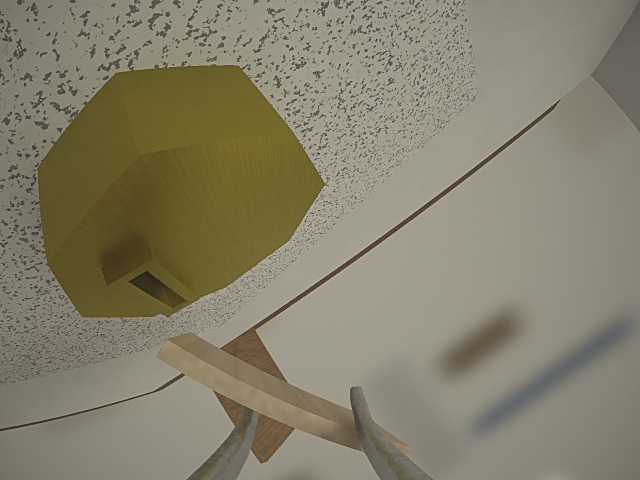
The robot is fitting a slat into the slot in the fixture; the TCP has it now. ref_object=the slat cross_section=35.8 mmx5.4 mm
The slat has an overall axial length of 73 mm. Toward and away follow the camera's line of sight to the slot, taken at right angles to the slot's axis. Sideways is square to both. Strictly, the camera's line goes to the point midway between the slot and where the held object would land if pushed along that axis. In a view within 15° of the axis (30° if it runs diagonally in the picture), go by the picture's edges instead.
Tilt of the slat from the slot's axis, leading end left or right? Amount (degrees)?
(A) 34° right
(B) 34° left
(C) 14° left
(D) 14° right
B
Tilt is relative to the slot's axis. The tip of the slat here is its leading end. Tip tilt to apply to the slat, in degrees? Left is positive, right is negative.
-34°
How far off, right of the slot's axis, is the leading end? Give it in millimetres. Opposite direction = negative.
-2.3
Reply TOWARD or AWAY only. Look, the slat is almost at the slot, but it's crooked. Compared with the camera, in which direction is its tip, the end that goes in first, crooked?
TOWARD
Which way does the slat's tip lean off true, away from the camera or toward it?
Toward
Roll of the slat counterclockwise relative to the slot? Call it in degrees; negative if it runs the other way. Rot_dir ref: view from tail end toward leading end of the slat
+1
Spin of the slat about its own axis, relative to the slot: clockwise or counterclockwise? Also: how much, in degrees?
Counterclockwise, 1°
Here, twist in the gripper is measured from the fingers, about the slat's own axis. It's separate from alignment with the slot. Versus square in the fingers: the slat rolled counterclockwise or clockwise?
Clockwise
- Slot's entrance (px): (161, 294)
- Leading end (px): (175, 342)
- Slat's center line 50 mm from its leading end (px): (322, 415)
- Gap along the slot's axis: 15.5 mm
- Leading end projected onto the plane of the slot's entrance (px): (155, 297)
